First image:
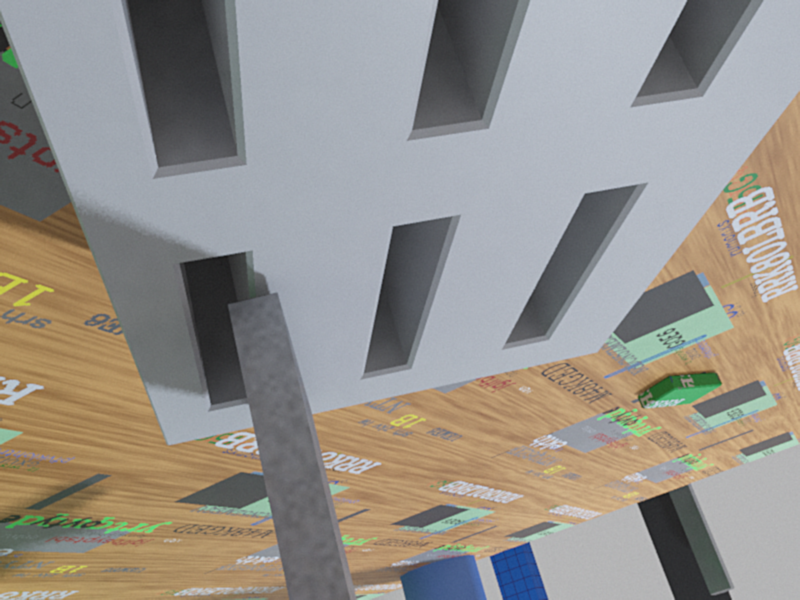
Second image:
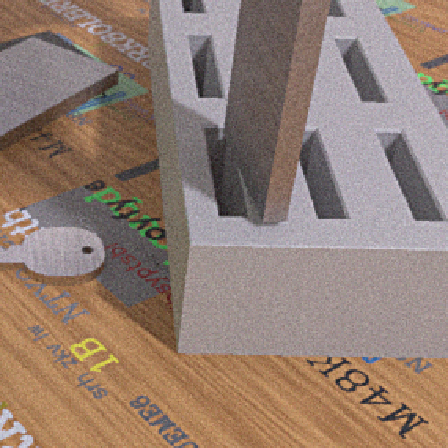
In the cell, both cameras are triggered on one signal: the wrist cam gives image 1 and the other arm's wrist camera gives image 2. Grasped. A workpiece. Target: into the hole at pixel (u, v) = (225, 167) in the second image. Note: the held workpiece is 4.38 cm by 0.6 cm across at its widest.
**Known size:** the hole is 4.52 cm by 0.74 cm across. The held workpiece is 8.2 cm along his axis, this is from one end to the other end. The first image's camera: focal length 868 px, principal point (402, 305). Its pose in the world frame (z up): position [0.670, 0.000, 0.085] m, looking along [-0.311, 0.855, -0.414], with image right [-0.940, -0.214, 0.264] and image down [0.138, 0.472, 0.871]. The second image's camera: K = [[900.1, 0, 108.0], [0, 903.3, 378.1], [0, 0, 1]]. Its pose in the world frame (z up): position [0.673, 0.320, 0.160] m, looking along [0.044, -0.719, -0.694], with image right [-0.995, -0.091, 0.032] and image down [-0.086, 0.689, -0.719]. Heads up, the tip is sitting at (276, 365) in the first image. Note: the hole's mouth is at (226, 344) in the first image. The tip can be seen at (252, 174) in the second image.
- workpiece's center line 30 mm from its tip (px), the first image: (324, 578)
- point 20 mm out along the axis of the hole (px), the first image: (255, 488)
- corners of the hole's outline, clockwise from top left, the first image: (179, 266), (246, 254), (258, 399), (211, 409)
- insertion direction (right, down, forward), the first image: [-0.26, -0.87, 0.41]
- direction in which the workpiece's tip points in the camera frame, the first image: [-0.26, -0.87, 0.41]
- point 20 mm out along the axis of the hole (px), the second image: (234, 97)
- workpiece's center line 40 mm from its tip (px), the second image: (277, 21)
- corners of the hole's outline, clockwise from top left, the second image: (203, 125), (229, 125), (249, 215), (219, 215)
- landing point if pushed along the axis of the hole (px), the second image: (251, 180)
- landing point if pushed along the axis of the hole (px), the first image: (273, 354)
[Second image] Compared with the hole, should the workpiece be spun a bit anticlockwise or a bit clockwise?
clockwise
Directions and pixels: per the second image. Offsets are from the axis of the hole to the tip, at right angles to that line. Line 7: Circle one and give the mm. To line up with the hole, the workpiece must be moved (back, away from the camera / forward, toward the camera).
Back, away from the camera, 4.9 mm
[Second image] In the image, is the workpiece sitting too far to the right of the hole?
Yes
